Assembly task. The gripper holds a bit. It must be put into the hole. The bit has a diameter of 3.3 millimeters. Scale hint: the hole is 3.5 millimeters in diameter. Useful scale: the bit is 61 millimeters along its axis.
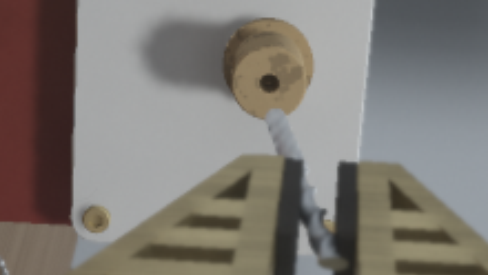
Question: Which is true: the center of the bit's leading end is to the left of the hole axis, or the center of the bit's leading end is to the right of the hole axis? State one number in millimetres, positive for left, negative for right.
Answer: -0.8

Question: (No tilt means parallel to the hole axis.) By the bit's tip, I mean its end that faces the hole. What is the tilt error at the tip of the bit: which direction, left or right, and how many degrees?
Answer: Left, 4.8°

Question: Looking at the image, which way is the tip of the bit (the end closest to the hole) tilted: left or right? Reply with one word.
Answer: left

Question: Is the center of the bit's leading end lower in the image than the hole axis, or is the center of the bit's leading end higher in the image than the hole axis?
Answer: higher

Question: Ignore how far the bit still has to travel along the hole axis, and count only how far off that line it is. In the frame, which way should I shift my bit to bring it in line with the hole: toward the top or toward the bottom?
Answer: bottom

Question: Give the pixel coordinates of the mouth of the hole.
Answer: (269, 83)

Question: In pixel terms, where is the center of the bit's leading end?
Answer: (275, 117)

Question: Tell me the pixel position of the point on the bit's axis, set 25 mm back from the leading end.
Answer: (293, 163)

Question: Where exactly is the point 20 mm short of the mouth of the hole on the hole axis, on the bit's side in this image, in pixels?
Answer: (269, 109)

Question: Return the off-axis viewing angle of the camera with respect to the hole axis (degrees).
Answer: 12.1

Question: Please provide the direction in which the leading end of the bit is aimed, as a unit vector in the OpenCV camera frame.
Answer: [-0.13, -0.27, 0.95]

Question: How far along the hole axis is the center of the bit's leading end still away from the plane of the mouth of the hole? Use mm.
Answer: Can't tell exactly from nearly end-on: probably 11 to 32 mm. A side view would settle it.

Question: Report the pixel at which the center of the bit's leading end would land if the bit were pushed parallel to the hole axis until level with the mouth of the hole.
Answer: (273, 79)
